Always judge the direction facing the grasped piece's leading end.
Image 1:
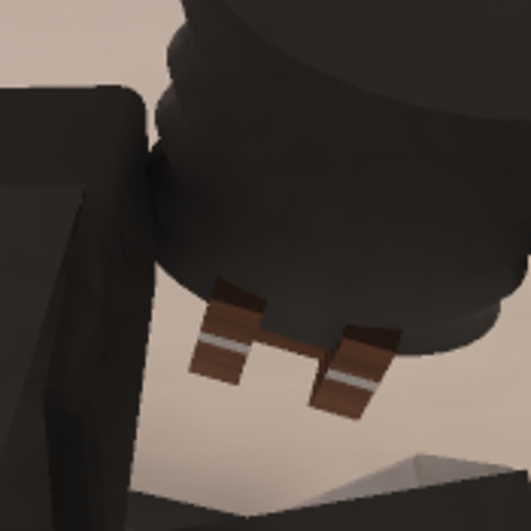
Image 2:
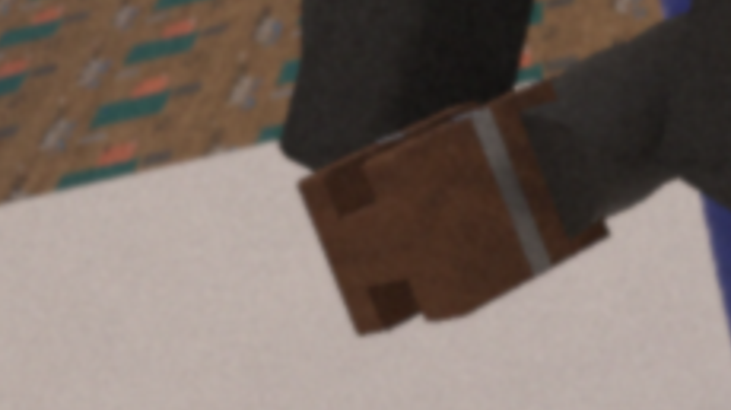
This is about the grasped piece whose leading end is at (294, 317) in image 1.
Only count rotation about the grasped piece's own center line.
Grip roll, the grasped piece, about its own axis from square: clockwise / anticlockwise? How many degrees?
Anticlockwise, 15 degrees

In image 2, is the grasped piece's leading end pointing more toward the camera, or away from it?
Toward
